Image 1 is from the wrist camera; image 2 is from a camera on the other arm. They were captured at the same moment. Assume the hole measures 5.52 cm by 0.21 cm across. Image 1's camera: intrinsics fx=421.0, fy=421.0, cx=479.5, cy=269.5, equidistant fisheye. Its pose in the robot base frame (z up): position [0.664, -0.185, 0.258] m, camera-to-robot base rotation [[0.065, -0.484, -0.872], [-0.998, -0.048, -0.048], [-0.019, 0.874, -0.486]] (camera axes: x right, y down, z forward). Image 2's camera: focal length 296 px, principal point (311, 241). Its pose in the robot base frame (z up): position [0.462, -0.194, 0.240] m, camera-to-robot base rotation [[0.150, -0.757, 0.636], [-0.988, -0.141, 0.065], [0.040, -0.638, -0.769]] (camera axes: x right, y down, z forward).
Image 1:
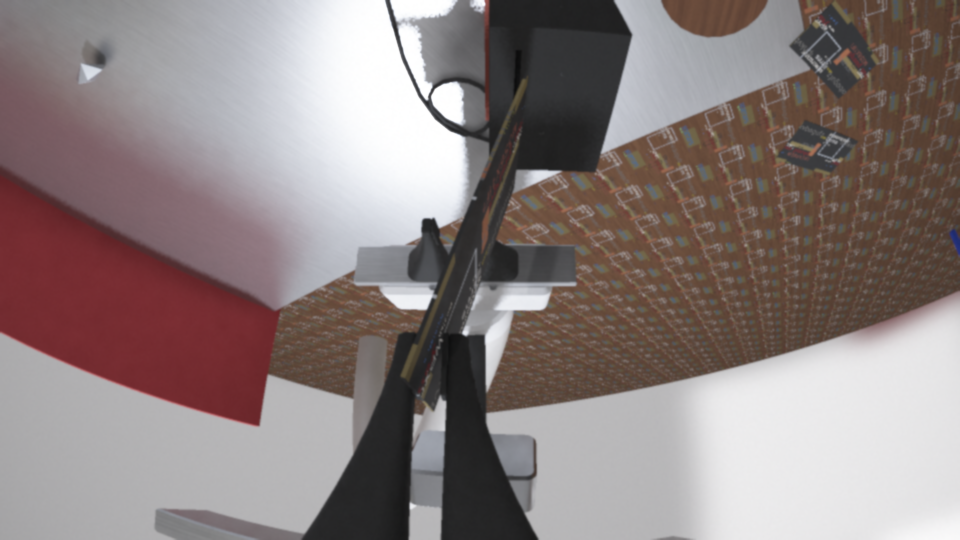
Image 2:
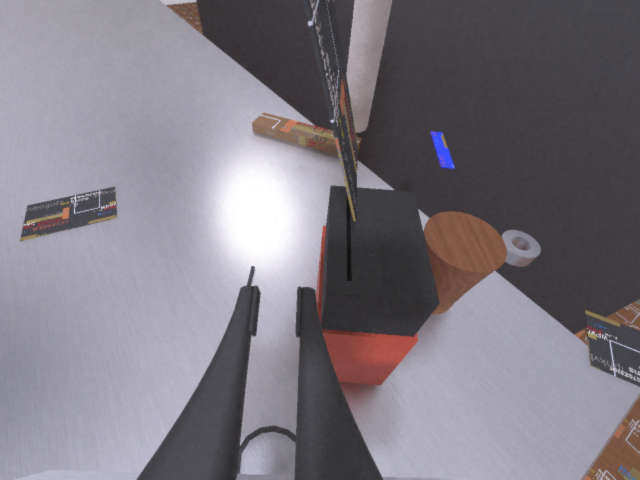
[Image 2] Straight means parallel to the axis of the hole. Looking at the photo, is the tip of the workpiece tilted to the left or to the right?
To the right.
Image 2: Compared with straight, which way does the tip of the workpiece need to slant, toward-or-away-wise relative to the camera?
Toward the camera
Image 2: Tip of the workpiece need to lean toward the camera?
Yes
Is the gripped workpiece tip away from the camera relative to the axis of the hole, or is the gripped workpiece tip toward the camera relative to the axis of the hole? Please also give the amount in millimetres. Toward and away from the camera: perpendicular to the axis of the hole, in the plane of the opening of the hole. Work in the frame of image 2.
Away, 9.5 mm
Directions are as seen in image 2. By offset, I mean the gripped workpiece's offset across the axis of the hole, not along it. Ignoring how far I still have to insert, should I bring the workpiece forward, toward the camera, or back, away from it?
I should bring it forward.
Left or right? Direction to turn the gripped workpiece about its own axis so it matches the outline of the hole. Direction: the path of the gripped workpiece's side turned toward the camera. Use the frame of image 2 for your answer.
Right
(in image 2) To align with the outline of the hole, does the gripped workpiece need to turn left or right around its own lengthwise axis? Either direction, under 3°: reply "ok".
ok
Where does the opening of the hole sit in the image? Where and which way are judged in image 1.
(515, 110)
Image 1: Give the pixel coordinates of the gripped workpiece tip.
(519, 138)
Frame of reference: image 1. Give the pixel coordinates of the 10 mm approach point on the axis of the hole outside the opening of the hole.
(516, 127)
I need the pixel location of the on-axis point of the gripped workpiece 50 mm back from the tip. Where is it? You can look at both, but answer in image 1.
(469, 270)
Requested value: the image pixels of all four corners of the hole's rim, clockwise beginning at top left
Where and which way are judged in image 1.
(515, 50), (521, 50), (514, 159), (509, 158)
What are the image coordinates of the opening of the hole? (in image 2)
(348, 234)
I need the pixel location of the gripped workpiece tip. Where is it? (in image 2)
(356, 179)
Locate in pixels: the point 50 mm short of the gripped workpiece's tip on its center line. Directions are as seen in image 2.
(334, 62)
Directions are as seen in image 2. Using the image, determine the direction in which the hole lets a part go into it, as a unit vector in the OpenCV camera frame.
[-0.04, 0.64, 0.77]
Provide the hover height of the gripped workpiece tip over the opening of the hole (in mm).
26.5 mm
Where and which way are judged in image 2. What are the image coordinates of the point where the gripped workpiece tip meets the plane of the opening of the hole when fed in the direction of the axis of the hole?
(348, 220)
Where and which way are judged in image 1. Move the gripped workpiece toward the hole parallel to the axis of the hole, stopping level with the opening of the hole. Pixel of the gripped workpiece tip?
(516, 90)
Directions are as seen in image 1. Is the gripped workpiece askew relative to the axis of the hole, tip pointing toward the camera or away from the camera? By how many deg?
Toward, 1°
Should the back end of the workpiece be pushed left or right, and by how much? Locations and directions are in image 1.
Right, 17°
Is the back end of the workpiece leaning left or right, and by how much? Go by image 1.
Left, 17°
